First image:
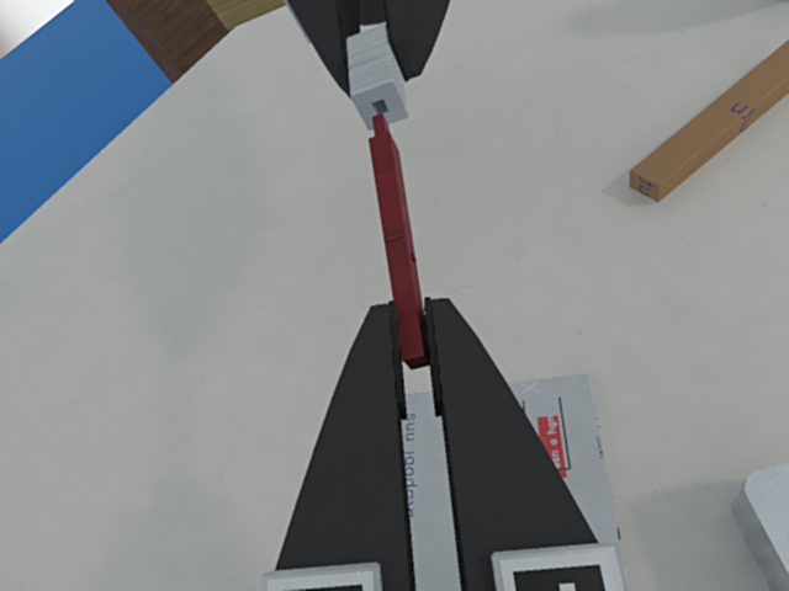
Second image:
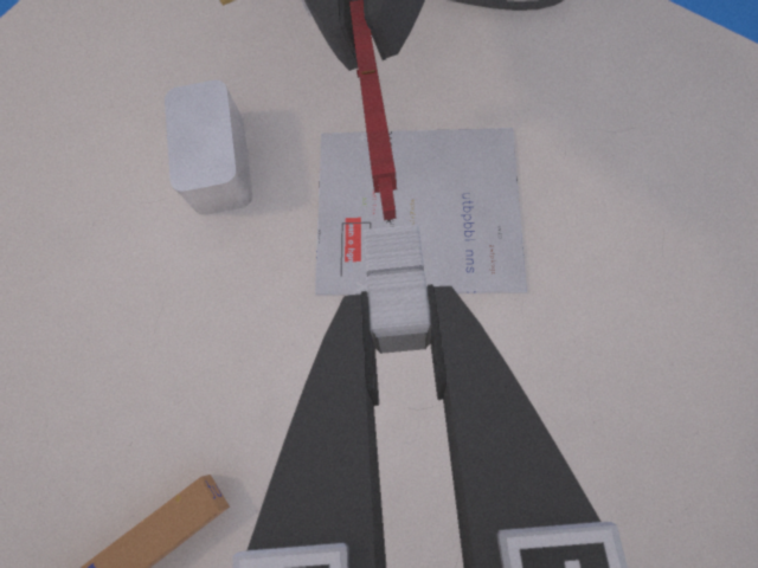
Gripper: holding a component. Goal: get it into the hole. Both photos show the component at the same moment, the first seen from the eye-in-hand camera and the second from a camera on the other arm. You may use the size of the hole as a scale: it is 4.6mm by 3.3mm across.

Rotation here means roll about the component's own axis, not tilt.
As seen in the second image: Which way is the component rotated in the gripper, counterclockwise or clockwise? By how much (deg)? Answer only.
15 degrees clockwise
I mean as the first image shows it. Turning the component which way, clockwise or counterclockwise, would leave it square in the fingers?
Clockwise
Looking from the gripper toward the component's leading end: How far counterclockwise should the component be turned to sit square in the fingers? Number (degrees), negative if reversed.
-15
